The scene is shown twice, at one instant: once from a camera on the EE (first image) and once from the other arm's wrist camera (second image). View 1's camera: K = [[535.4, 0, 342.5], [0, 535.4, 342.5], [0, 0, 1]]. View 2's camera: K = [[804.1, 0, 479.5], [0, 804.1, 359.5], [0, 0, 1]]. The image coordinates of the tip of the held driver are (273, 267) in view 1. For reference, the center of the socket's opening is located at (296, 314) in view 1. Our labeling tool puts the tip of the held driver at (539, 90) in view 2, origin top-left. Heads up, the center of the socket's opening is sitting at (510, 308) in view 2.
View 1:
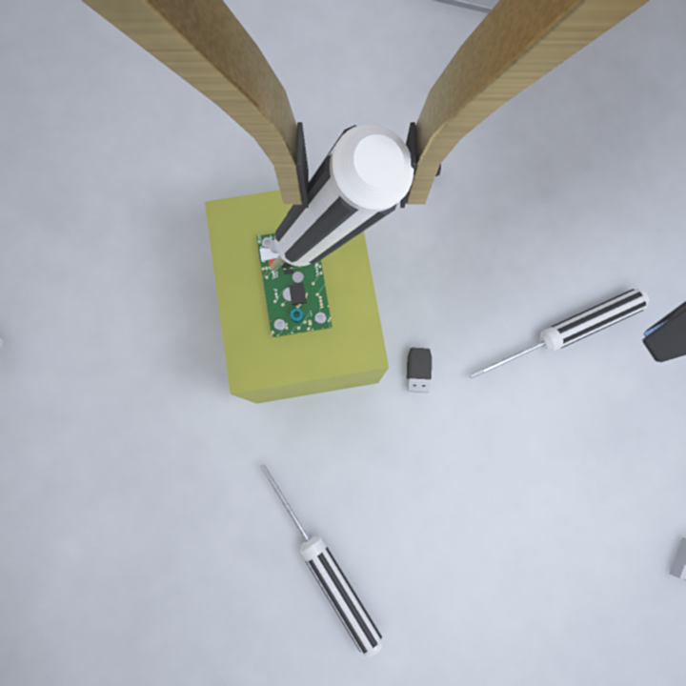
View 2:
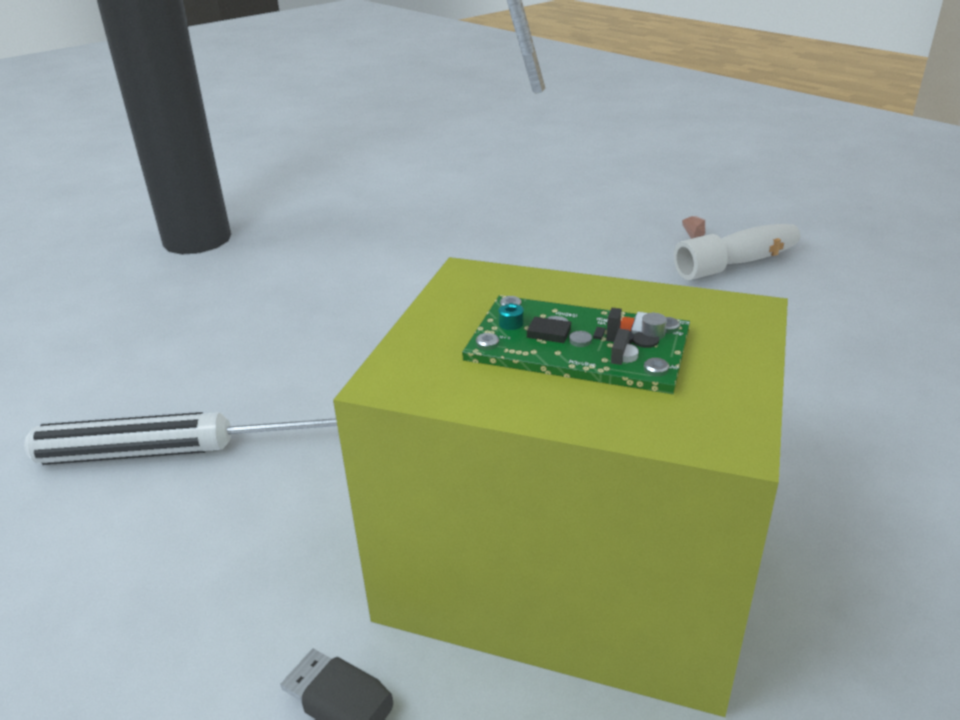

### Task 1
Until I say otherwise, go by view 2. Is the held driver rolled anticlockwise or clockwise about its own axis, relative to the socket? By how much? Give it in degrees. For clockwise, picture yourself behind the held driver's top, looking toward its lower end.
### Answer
Unclear from this view: probably between 6 deg clockwise and 29 deg anticlockwise. A closer look or another angle would help.
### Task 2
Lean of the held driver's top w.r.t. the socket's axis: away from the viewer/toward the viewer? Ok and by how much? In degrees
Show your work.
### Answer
If it were straight, the held driver would be seen about 75° from end-on
It's seen about 66° from end-on
Its top leans 75 - 66 = 9° toward the viewer, so its lower end points away from the viewer
Final answer: 9 deg toward
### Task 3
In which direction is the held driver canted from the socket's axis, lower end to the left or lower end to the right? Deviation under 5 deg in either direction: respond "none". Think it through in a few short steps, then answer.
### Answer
Lower end at (539, 90)
10 mm back along its center line: (528, 51)
If it were straight, that would be at (539, 47)
The difference has a component of 11.2 px to the left
At about 4.28 px/mm, that's 11.2 / 4.28 = 2.6 mm
Its top leans asin(2.6 / 10) = 15° that way, so its lower end points to the right
Final answer: right
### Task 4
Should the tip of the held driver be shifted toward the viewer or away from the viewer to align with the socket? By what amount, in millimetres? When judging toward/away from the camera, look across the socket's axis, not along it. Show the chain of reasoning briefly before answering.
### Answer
View 2: lower end at (539, 90), socket at (510, 308)
View 1: lower end at (273, 267), socket at (296, 314)
Let g be the gap along the axis, d the offset away from view 2's camera, and s the offset to the right in view 2
s ≈ 7.7 mm
In view 2 it looks 52.4 mm out along the axis: 0.87 g + 0.5 d - 0.01 s = 52.4
In view 1 it looks -2.0 mm across the axis (right is positive): -1.0 d - 0.08 s = -2.0
Solving: g = 59.5 mm, d = 1.4 mm
Final answer: 1.4 mm toward
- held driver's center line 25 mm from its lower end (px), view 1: (282, 258)
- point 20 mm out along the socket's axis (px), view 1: (292, 305)
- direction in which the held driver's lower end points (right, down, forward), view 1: [-0.26, 0.00, 0.97]
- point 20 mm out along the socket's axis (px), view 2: (509, 244)
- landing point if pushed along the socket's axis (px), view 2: (538, 305)
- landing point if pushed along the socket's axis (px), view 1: (287, 302)
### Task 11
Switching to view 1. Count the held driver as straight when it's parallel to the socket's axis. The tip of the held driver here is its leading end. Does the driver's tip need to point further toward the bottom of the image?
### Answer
Yes
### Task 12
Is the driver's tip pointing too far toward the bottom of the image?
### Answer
No
